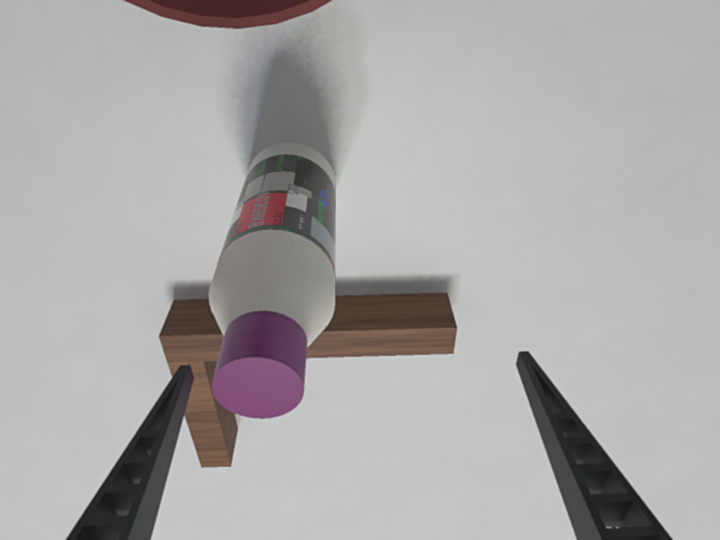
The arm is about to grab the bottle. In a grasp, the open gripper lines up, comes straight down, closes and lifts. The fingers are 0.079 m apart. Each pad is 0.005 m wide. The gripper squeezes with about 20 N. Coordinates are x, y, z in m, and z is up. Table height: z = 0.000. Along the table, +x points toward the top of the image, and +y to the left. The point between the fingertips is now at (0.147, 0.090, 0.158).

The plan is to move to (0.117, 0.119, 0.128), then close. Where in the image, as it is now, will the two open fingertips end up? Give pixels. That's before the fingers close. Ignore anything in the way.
(140, 367) and (385, 357)

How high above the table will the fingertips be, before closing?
0.128 m

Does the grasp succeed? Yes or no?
Yes
